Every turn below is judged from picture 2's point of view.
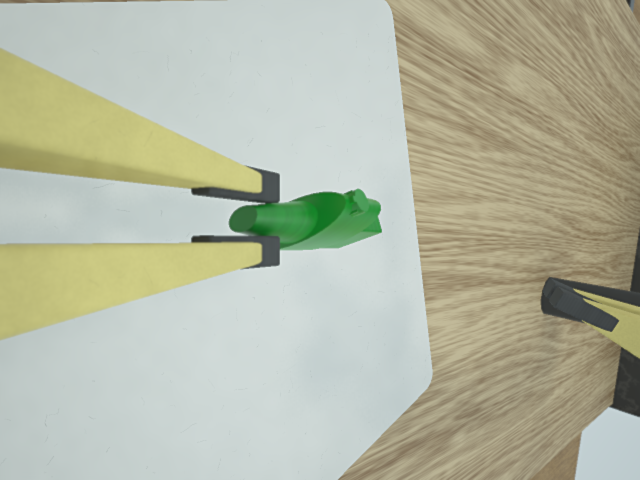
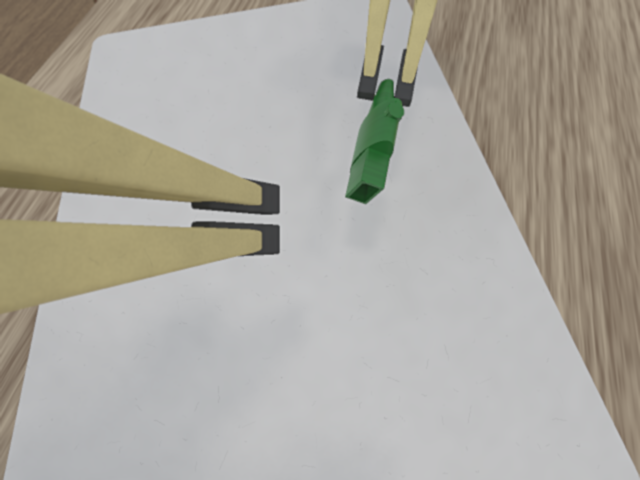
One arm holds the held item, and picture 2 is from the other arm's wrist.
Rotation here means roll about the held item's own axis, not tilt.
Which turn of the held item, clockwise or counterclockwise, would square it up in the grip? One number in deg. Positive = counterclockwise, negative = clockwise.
18

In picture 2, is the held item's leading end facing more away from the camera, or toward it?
toward
